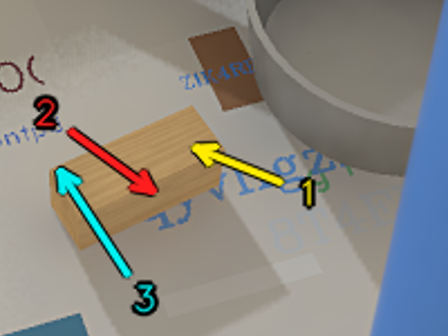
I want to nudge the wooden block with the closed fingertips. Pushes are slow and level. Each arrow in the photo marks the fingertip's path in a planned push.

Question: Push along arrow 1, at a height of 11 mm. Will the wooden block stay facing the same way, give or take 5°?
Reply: No.
